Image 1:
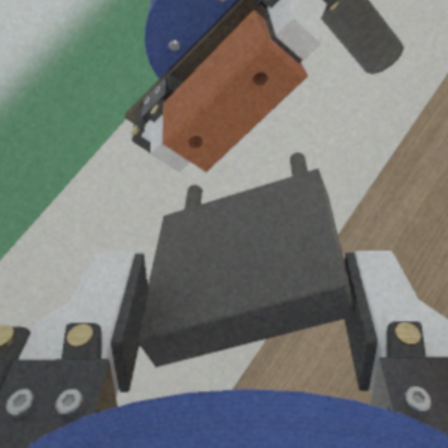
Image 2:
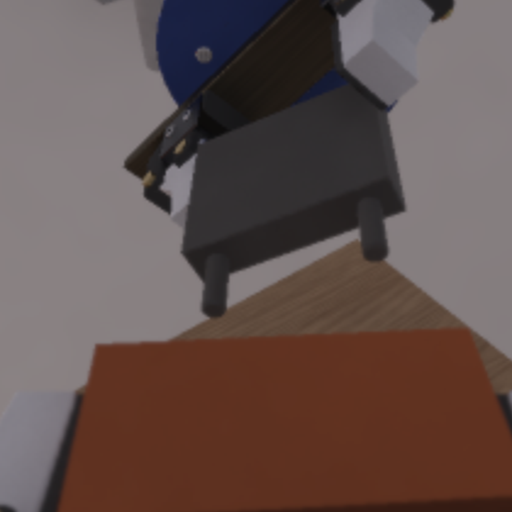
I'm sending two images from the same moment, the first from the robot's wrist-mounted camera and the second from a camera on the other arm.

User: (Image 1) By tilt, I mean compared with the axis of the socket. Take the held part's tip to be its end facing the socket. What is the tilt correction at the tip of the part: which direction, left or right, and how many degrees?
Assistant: Left, 7°

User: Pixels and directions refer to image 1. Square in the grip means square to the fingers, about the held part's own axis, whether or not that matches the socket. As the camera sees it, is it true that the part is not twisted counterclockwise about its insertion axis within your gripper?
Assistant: No

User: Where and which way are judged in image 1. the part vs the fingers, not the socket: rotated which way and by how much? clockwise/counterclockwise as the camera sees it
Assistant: counterclockwise, 21°

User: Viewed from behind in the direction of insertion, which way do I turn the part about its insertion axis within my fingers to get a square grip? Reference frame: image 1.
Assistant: Clockwise

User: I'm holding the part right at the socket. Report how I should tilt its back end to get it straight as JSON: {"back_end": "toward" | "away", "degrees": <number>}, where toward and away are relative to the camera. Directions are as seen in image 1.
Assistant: {"back_end": "away", "degrees": 4}

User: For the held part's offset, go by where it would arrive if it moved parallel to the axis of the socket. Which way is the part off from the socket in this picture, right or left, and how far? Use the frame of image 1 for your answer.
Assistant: Right, 2.1 mm

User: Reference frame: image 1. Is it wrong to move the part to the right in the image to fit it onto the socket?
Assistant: Yes

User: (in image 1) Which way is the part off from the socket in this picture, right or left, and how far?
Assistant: Right, 2.1 mm

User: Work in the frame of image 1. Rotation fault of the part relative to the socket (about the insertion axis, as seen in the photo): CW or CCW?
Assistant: CW

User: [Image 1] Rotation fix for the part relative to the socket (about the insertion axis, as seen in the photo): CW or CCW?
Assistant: CCW

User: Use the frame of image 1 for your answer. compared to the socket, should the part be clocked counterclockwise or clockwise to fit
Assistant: counterclockwise

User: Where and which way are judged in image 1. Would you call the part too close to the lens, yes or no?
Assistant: No
